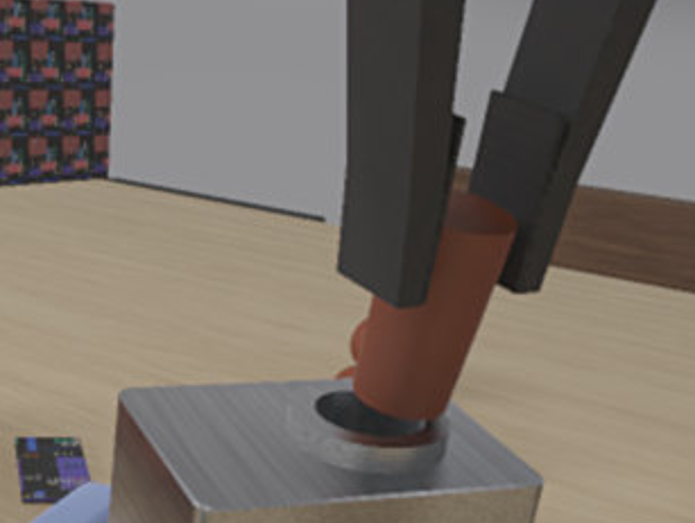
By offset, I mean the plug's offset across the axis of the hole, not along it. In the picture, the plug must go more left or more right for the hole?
More left
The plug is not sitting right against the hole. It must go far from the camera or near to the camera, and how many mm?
Near to the camera, by 4.5 mm.
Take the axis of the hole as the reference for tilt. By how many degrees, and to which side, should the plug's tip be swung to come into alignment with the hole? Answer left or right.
6 degrees, right
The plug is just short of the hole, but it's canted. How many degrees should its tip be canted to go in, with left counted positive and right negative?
-6°
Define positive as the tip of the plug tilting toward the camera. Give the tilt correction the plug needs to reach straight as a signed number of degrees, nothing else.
5
